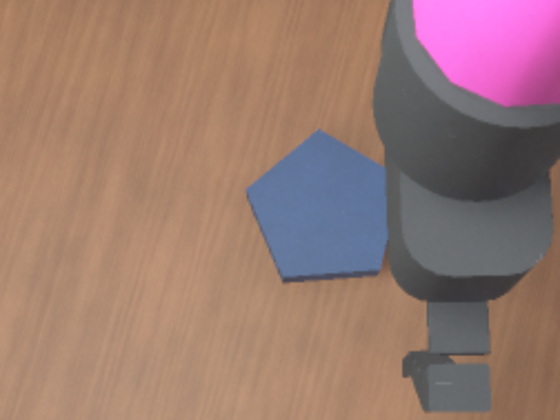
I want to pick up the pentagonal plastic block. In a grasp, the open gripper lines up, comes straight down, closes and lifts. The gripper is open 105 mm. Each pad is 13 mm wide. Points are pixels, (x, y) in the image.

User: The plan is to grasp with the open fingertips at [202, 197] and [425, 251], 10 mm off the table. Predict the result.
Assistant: It's held firmly, and lifts cleanly.
